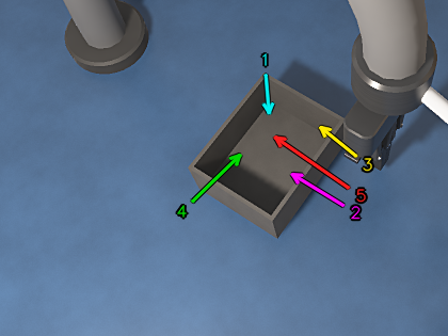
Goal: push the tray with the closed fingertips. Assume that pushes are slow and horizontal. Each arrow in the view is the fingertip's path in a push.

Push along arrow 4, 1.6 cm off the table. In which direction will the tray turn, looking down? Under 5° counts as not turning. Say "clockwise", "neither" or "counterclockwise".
clockwise
